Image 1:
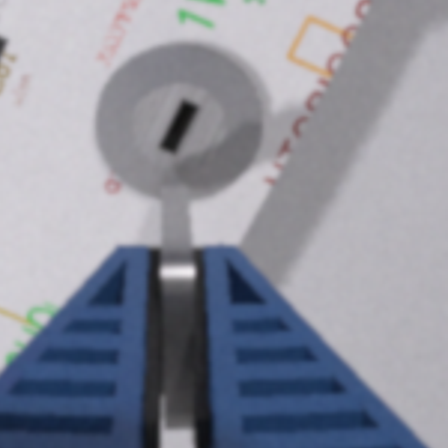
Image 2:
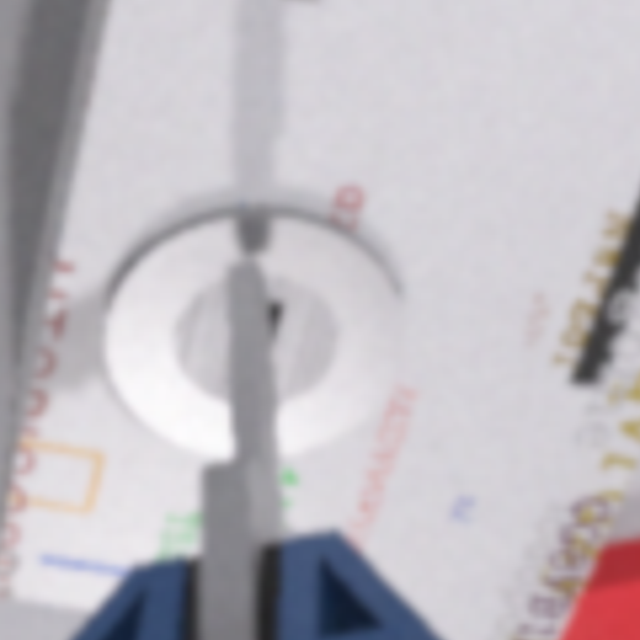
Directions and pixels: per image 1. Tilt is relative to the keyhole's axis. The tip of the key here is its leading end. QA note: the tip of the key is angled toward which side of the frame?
Left
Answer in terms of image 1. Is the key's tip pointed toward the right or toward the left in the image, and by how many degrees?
Toward the left, 2°
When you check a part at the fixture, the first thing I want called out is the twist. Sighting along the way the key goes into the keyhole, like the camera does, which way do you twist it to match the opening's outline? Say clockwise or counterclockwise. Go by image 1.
clockwise
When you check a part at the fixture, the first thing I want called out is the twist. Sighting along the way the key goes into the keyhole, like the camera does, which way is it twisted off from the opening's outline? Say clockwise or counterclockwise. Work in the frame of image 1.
counterclockwise
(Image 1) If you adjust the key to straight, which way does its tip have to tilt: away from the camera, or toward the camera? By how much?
Toward the camera, 5 degrees
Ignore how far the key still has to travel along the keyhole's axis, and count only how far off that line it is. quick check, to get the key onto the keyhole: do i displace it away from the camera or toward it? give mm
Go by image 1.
toward the camera, 8.2 mm
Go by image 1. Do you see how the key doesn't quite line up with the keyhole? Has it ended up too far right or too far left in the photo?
It's ended up too far left.
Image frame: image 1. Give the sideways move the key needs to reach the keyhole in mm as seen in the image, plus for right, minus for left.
+1.0 mm
